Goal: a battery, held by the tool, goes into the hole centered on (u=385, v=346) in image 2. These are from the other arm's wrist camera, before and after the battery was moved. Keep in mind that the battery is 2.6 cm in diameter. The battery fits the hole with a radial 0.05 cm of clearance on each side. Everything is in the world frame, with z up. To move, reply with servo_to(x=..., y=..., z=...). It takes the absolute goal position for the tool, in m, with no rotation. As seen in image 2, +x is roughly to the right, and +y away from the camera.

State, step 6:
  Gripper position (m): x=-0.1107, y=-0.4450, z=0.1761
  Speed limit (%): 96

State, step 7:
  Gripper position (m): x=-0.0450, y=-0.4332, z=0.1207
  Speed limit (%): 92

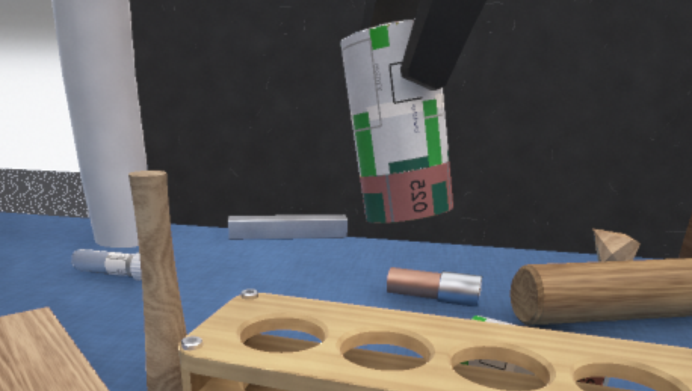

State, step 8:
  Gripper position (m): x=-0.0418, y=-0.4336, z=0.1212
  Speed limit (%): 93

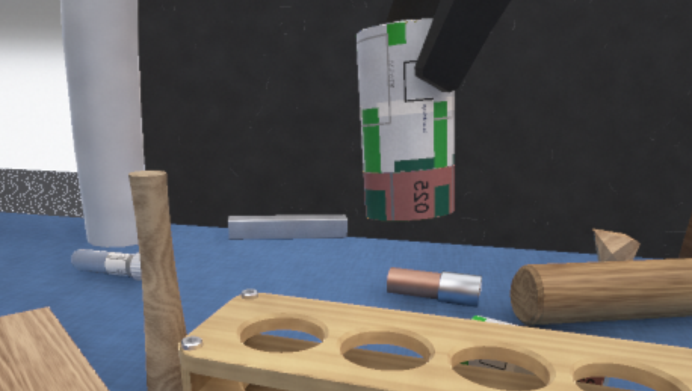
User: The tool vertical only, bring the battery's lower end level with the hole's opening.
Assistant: servo_to(x=-0.0418, y=-0.4336, z=0.0850)
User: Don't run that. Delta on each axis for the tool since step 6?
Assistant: x=0.0689, y=0.0114, z=-0.0549
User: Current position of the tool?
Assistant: x=-0.0418, y=-0.4336, z=0.1212
